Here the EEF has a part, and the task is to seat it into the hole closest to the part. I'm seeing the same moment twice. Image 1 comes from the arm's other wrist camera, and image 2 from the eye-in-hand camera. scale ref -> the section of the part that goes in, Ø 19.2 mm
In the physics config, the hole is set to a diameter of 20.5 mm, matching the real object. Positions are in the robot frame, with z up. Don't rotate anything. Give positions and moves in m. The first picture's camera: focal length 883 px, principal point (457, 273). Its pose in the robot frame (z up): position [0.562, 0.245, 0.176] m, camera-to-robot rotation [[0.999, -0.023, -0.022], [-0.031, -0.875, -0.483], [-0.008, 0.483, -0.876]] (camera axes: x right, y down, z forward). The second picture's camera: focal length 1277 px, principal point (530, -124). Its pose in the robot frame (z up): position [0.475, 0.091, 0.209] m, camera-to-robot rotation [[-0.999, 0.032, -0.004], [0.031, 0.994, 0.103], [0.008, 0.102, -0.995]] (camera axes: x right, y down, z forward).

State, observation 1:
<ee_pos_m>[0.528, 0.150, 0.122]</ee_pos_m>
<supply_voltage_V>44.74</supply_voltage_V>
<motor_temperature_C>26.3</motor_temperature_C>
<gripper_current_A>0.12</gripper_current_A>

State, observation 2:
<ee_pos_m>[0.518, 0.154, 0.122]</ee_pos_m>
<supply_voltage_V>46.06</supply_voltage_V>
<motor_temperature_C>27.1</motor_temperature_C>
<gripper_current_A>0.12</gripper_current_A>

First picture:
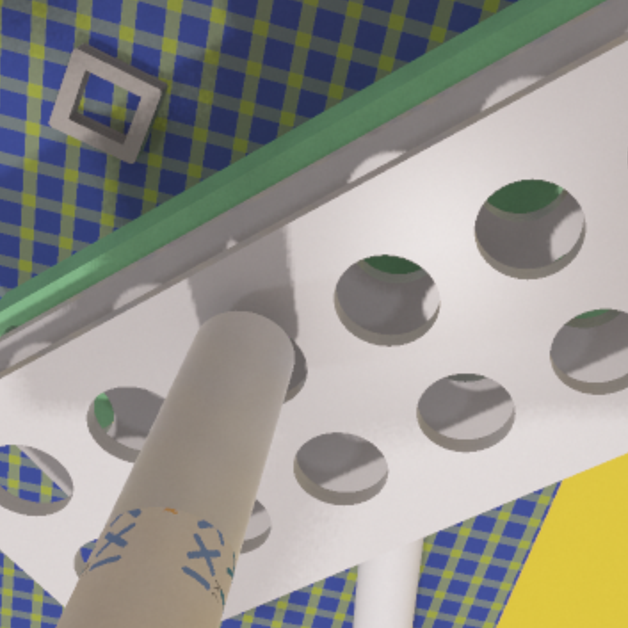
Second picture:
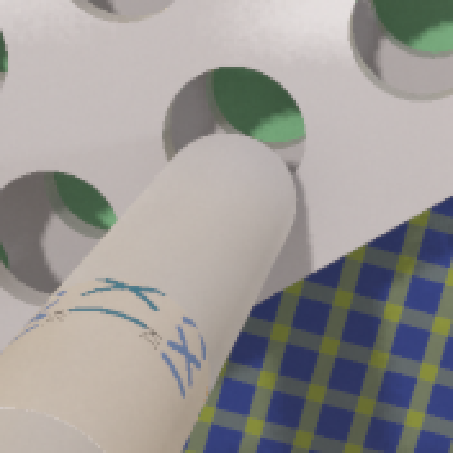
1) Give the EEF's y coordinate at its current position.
0.154 m
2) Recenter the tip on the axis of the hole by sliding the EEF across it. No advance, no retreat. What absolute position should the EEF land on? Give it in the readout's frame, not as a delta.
[0.518, 0.147, 0.122]
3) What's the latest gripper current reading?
0.12 A
